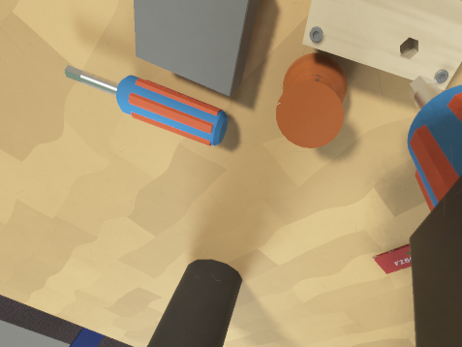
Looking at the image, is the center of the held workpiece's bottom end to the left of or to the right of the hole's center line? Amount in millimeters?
Left, 2 mm

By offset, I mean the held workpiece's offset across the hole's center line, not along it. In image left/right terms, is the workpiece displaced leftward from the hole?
Yes

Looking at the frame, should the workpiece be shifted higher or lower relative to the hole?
Higher

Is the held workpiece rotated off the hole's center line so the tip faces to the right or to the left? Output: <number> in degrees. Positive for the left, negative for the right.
+2
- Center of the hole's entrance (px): [409, 48]
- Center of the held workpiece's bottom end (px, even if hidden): [419, 86]
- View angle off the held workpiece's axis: 25 degrees
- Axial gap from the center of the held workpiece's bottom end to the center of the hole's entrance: 38 mm
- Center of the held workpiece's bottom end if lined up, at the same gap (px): [429, 71]
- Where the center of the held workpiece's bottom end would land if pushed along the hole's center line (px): [401, 61]
